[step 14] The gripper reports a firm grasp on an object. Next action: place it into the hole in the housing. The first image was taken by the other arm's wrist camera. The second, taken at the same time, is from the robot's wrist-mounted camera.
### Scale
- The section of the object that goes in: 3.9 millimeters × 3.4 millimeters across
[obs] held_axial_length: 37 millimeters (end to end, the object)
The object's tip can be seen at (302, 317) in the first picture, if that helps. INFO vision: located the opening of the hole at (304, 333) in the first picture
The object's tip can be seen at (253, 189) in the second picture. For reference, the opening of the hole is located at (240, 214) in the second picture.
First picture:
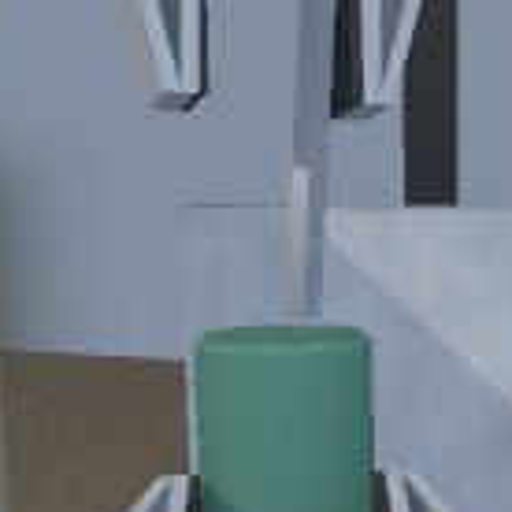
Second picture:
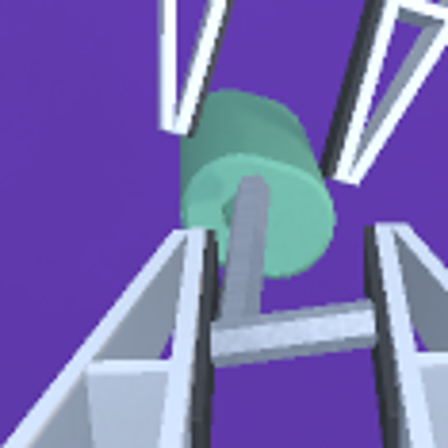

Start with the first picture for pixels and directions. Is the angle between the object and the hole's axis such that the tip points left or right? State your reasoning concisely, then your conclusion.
Tip at (302, 317)
20 mm back along its center line: (312, 108)
If it were straight, that would be at (297, 106)
The difference has a component of 15.3 px right
At about 10.54 px/mm, that's 15.3 / 10.54 = 1.5 mm
Its tail end leans asin(1.5 / 20) = 4° that way, so its tip points left
So: Left
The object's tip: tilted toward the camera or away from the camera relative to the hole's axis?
Toward
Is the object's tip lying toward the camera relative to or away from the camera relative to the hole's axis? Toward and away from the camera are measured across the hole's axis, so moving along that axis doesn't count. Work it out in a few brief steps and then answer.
The first picture: tip at (302, 317), hole at (304, 333)
The second picture: tip at (253, 189), hole at (240, 214)
Let g be the gap along the axis, d the offset away from the first picture's camera, and s the offset to the right in the first picture
s ≈ -0.1 mm
In the first picture it looks 1.6 mm out along the axis: 0.99 g + 0.17 d = 1.6
In the second picture it looks -2.5 mm out along the axis: 0.31 g + 0.84 d - 0.44 s = -2.5
Solving: g = 2.3 mm, d = -3.9 mm
So: Toward
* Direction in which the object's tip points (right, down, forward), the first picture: [-0.04, 1.00, 0.04]
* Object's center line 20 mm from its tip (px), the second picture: (243, 267)
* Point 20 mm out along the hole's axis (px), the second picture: (250, 277)
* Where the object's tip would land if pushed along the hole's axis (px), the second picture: (252, 183)
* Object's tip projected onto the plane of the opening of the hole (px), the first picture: (303, 340)
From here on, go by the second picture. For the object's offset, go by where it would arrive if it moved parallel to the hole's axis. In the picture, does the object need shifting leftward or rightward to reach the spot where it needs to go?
It needs shifting leftward.
